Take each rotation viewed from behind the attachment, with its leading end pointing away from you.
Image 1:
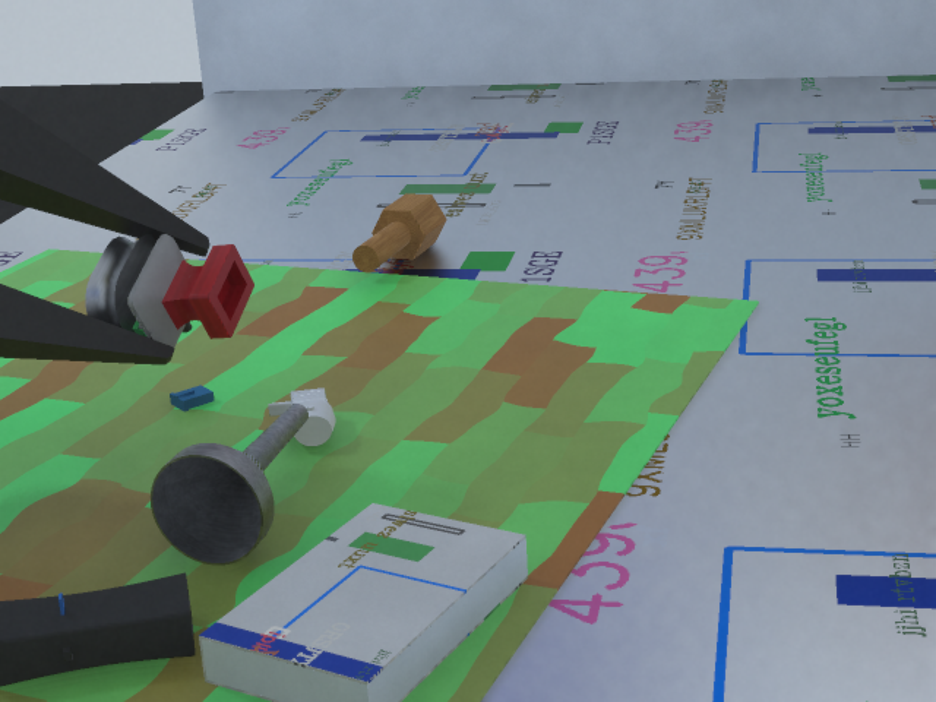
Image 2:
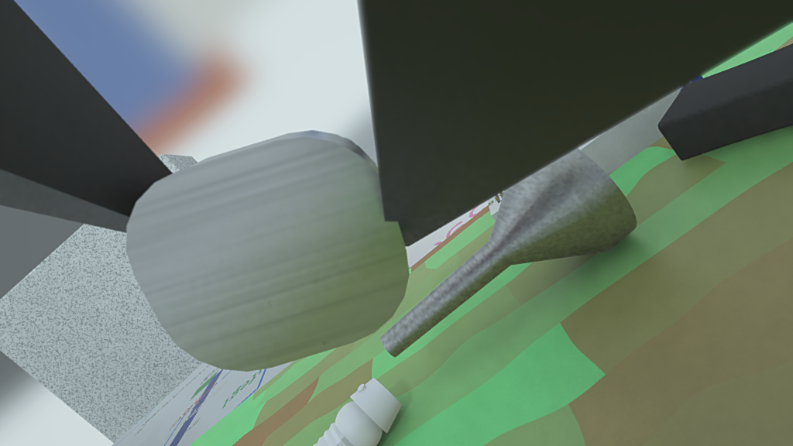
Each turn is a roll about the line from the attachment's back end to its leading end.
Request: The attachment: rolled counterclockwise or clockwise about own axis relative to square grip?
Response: counterclockwise

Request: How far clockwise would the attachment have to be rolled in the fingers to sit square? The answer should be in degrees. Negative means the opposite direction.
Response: 16
